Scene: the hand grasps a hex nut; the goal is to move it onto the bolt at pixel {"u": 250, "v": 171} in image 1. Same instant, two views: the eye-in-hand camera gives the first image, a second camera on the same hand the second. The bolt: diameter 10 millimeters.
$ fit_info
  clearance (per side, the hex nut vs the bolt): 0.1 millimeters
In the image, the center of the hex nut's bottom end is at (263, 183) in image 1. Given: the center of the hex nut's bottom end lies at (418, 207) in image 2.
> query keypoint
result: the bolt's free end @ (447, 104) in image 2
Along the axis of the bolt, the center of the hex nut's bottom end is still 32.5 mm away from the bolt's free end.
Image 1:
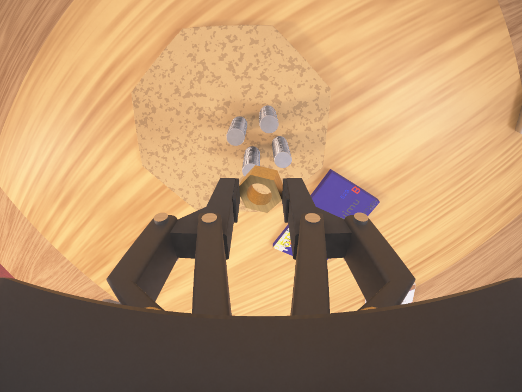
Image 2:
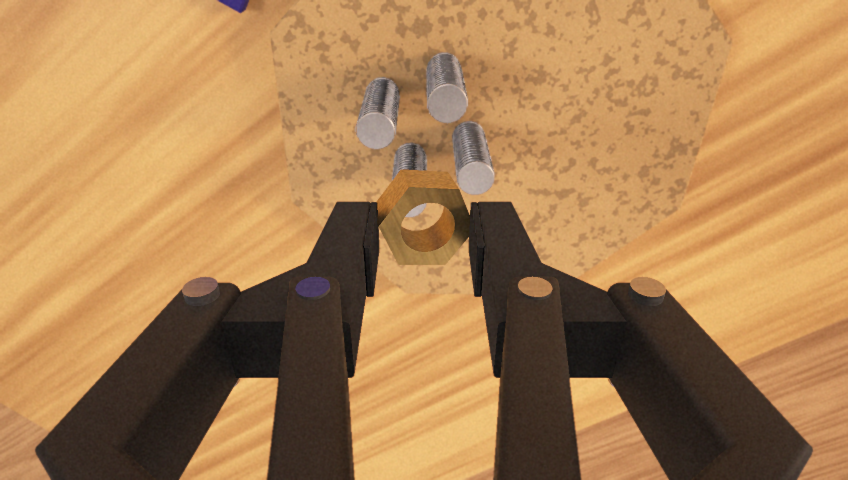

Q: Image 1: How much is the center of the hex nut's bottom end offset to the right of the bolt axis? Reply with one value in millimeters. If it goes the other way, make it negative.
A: +6.3
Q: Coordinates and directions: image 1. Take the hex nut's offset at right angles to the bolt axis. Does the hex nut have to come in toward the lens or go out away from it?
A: out
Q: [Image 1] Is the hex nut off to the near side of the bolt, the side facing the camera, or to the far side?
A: near
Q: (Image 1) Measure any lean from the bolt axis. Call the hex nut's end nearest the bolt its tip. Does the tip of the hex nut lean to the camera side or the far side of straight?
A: It leans to the camera side, by 3.7°.
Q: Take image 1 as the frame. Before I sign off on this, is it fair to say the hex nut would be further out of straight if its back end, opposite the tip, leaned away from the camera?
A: Yes
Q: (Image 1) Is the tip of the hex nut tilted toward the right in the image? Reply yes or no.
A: yes
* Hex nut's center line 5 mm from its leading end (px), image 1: (260, 190)
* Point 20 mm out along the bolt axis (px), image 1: (249, 189)
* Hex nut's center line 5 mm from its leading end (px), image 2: (424, 219)
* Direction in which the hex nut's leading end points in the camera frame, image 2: [-0.21, -0.49, 0.85]
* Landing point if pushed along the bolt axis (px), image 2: (419, 142)
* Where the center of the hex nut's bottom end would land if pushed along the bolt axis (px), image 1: (262, 155)
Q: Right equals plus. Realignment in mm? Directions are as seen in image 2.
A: 7.1 mm
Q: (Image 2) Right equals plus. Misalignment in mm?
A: -7.1 mm
